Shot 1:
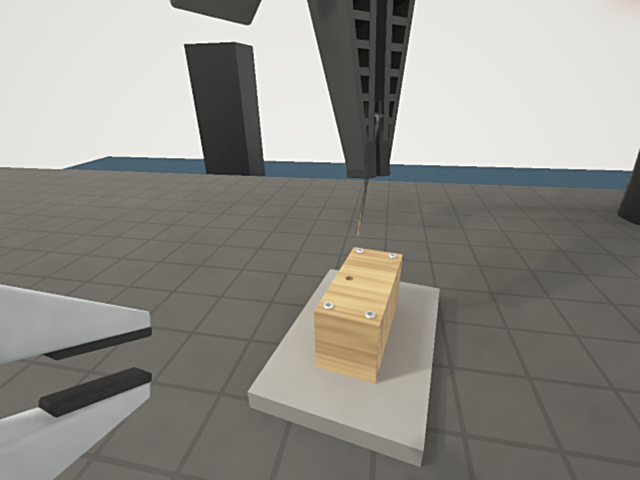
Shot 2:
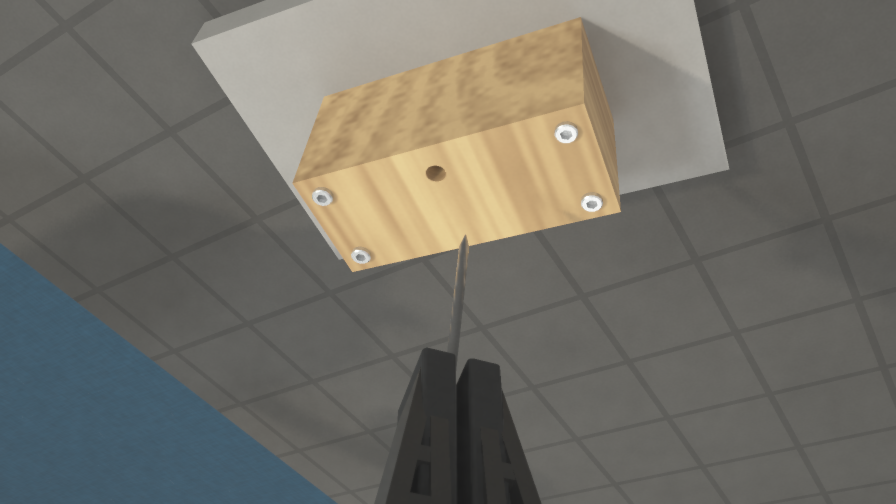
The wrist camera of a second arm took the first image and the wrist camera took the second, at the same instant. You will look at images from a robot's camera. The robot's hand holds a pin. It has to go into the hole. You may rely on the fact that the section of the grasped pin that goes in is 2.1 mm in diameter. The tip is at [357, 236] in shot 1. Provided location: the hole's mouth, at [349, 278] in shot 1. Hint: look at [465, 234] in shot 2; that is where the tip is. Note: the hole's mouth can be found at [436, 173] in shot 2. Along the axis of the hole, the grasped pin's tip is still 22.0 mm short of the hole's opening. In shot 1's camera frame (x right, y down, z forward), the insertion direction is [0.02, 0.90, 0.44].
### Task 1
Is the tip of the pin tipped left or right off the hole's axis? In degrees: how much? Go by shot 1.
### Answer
Left, 7°
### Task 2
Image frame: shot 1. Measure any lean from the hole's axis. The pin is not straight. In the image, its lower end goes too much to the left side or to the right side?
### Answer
left
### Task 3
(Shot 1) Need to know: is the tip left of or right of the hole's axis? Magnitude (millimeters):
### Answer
Right, 3.4 mm
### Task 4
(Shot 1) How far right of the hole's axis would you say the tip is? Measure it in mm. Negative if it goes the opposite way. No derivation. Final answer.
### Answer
+3.4
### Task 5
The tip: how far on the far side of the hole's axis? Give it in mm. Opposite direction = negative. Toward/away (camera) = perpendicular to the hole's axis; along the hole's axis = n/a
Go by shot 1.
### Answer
+8.2
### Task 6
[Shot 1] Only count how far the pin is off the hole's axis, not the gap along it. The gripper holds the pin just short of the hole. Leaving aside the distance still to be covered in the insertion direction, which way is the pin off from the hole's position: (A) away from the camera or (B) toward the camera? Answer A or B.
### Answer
A
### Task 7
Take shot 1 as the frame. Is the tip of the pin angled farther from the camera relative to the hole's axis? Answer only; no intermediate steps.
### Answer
Yes
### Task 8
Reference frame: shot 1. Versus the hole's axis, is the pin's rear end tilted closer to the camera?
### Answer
Yes
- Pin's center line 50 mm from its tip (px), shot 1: [372, 146]
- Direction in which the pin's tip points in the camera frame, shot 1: [-0.09, 0.84, 0.53]
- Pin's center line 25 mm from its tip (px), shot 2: [454, 338]
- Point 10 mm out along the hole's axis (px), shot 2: [431, 202]
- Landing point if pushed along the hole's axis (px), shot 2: [473, 168]
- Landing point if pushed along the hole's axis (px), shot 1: [355, 270]
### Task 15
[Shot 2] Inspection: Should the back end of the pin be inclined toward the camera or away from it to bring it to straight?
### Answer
The back end should be inclined 9° toward the camera.
